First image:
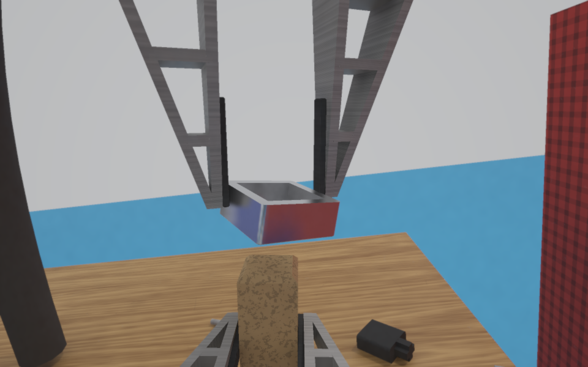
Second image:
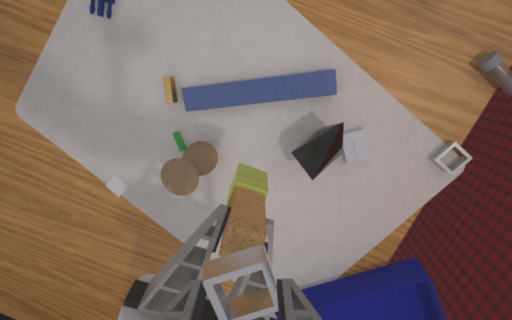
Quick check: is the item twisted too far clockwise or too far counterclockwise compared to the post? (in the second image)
counterclockwise
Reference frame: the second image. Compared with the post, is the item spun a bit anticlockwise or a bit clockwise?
anticlockwise
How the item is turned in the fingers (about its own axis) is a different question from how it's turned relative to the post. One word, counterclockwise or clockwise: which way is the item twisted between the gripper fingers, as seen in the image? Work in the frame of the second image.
counterclockwise
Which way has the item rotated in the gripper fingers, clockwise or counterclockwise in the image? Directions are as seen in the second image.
Counterclockwise
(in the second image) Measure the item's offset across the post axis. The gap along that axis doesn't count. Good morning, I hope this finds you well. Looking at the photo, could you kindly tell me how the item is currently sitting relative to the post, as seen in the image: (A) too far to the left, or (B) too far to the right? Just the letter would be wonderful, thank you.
B
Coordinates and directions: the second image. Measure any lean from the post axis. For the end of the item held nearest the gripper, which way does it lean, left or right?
right
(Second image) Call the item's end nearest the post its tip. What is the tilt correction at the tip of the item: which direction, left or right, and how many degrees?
Right, 8°
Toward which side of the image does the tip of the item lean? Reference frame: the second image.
Left
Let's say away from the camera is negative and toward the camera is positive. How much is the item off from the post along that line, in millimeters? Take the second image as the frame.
-4 mm
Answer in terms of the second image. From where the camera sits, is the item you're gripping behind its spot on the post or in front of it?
Behind
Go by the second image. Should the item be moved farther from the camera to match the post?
No
